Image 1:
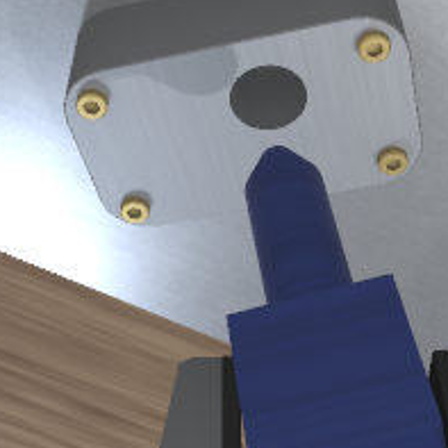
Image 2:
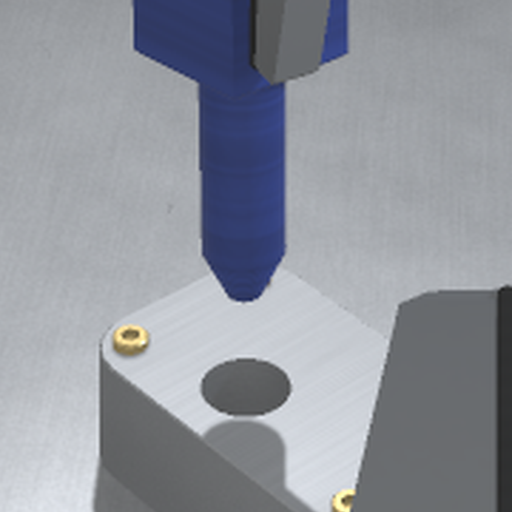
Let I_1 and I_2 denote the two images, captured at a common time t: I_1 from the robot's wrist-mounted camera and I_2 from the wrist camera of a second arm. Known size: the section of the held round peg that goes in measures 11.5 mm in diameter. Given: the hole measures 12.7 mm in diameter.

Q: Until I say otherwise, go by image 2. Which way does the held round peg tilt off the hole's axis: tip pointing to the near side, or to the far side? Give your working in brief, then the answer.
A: Tip at (244, 292)
30 mm back along its center line: (242, 97)
If it were straight, that would be at (251, 109)
The difference has a component of 12.4 px to the far side
At about 4.12 px/mm, that's 12.4 / 4.12 = 3.0 mm
Its back end leans asin(3.0 / 30) = 6° that way, so its tip points to the near side
=> near side

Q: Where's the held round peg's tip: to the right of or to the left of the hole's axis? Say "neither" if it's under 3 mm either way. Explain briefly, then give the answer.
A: Tip at (244, 292), hole at (245, 387)
Gap along the axis ≈ 16.3 mm
Pushed straight in, it lands at (241, 385)
Its miss has a component of 4.8 px left
Scale that way ≈ 7.17 px/mm
Offset = 4.8 / 7.17 = 0.7 mm
=> neither

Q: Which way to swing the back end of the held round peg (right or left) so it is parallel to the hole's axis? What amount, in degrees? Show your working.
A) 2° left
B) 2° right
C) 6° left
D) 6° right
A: Tip at (244, 292)
30 mm back along its center line: (242, 97)
If it were straight, that would be at (251, 109)
The difference has a component of 9.7 px left
At about 7.67 px/mm, that's 9.7 / 7.67 = 1.3 mm
Its back end leans asin(1.3 / 30) = 2° that way, so its tip points right
=> B
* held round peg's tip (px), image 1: (276, 158)
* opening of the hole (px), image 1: (268, 98)
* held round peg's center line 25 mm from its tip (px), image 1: (306, 277)
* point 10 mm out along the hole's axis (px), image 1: (270, 135)
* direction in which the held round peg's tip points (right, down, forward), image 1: [-0.13, -0.66, 0.74]
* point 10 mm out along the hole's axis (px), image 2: (248, 330)
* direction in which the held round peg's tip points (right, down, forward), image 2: [-0.05, 0.92, 0.39]
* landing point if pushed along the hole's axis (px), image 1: (272, 96)
